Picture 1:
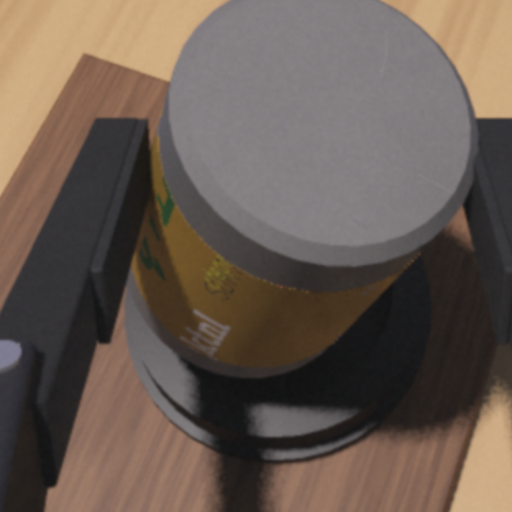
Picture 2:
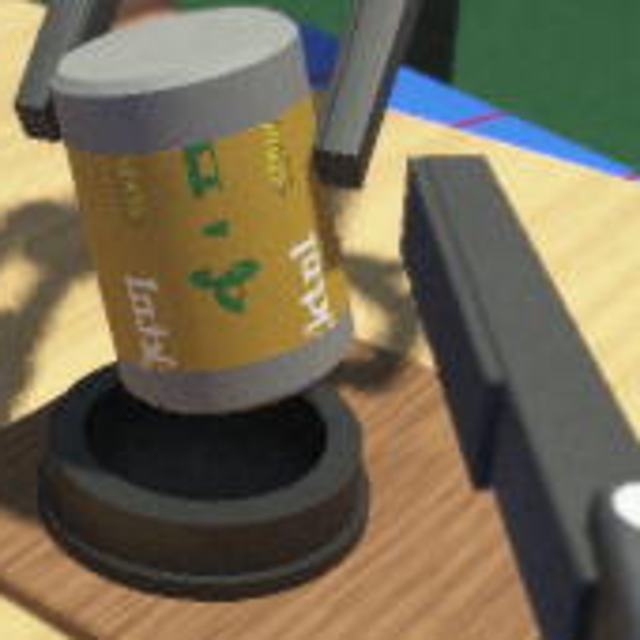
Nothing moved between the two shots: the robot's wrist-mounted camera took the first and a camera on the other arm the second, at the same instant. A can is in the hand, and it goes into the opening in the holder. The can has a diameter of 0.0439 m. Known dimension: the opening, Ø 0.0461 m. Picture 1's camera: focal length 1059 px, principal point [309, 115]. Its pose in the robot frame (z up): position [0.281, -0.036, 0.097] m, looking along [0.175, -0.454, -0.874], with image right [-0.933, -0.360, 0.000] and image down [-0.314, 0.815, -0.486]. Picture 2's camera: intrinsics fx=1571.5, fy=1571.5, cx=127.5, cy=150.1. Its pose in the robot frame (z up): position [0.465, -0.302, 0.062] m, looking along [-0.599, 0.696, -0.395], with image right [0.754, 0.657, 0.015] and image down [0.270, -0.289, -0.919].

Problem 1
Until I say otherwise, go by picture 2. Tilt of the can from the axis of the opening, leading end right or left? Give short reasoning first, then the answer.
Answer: Leading end at [239, 358]
50 mm back along its center line: [183, 103]
If it were straight, that would be at [251, 106]
The difference has a component of 68.4 px left
At about 5.79 px/mm, that's 68.4 / 5.79 = 11.8 mm
Its top leans asin(11.8 / 50) = 14° that way, so its leading end points right
So: Right

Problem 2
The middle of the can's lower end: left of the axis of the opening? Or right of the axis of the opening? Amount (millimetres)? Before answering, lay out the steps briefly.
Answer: Leading end at [239, 358], opening at [205, 428]
Gap along the axis ≈ 15.5 mm
Pushed straight in, it lands at [235, 430]
Its miss has a component of 30.5 px right
Scale that way ≈ 5.33 px/mm
Offset = 30.5 / 5.33 = 5.7 mm
So: Right, 5.7 mm

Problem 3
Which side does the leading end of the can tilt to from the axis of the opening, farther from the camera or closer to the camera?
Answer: Closer
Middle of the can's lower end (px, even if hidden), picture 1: [243, 262]
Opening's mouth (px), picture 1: [276, 284]
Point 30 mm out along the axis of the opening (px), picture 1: [271, 224]
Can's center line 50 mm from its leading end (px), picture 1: [311, 143]
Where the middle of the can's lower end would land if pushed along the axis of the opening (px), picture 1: [248, 290]

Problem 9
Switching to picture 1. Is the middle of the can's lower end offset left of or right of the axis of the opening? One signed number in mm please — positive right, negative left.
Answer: -5.7
